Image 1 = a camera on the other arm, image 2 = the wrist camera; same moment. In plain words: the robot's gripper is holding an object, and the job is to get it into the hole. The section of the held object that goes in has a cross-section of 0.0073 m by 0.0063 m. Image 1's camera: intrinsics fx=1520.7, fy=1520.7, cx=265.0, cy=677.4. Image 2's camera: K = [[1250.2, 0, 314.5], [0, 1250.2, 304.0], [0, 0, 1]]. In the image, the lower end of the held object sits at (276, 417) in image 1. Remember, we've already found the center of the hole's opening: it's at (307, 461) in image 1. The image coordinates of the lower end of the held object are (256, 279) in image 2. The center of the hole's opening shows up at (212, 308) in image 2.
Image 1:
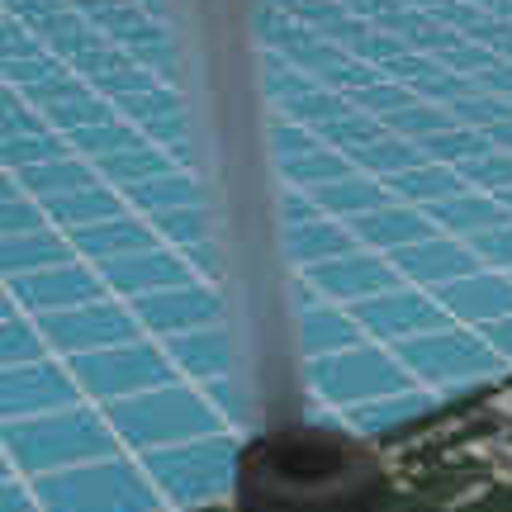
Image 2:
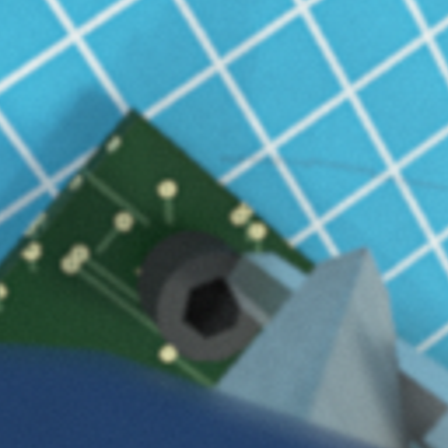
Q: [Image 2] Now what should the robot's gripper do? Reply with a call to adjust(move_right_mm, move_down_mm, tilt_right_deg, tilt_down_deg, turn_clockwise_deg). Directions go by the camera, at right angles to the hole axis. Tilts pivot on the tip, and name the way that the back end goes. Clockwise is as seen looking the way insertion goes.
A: adjust(-5.0, 3.5, 5, 8, -21)
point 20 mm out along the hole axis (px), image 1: (313, 257)
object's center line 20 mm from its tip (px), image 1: (244, 224)
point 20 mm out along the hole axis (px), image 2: (269, 370)
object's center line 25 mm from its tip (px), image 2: (315, 325)
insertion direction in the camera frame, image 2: [-0.37, -0.33, 0.87]
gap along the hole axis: 1.6 mm
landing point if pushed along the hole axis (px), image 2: (251, 275)
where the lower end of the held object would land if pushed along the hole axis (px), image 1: (275, 432)
